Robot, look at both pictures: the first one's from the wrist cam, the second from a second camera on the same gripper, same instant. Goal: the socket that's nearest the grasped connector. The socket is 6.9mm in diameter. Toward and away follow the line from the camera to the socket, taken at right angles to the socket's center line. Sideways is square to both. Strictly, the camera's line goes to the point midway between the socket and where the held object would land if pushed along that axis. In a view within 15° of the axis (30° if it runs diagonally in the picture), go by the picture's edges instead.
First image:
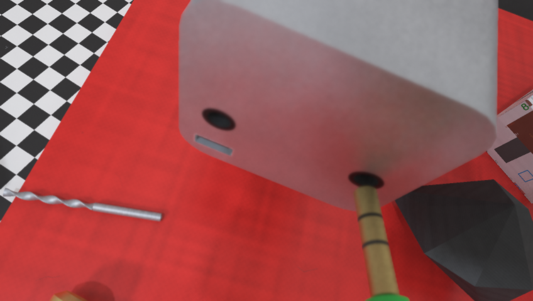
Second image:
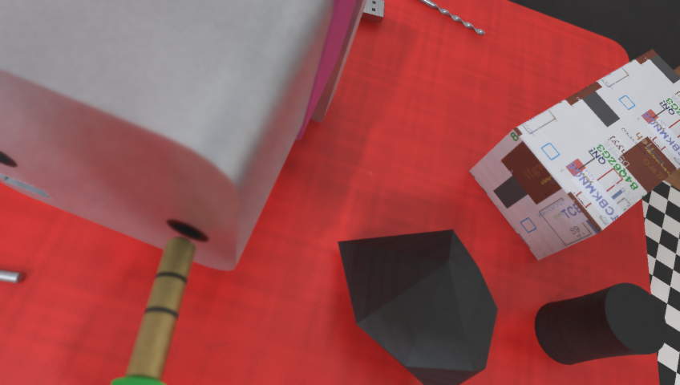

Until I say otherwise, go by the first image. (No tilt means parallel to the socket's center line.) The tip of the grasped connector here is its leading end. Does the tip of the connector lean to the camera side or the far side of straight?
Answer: It leans to the far side, by 8°.
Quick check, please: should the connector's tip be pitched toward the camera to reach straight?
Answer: Yes
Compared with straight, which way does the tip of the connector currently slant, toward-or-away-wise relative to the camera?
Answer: Away from the camera
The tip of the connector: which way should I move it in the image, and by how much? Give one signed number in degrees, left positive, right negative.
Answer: -19°
